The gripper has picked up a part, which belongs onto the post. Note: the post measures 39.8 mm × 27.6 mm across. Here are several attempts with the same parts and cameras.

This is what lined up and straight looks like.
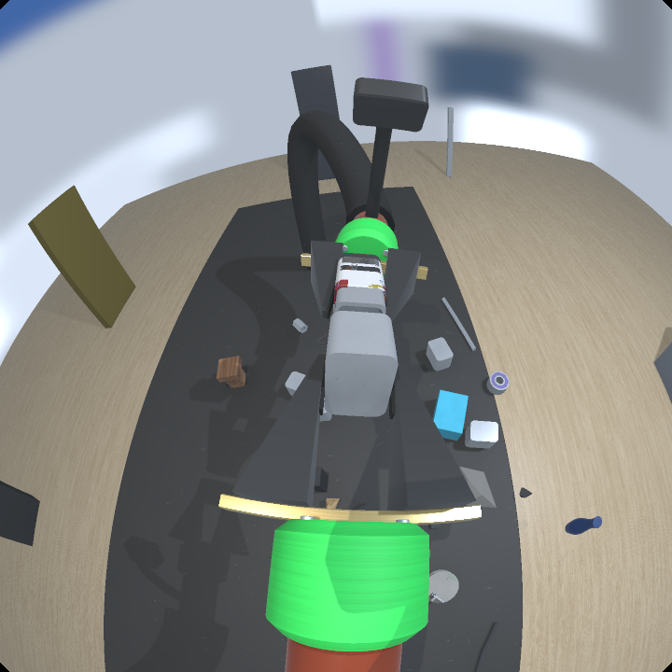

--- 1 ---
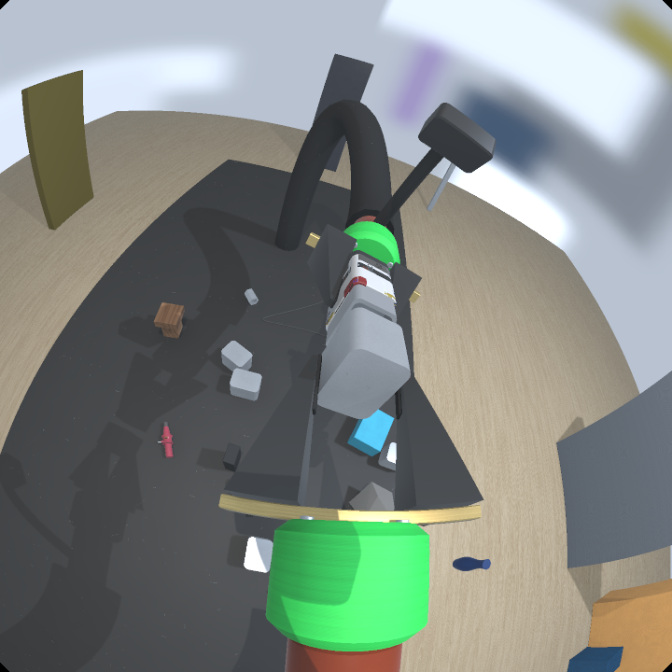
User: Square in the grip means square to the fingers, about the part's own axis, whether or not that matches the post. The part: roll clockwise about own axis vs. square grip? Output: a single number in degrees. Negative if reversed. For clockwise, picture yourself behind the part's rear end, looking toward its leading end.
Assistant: 25
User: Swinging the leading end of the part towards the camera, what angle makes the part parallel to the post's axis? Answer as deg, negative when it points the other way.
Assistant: 0
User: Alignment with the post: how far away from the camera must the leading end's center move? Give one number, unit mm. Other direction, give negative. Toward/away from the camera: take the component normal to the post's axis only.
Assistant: -0.3
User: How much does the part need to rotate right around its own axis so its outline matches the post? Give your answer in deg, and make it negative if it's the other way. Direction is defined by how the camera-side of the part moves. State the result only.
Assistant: 0
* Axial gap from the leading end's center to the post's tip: 10.6 mm
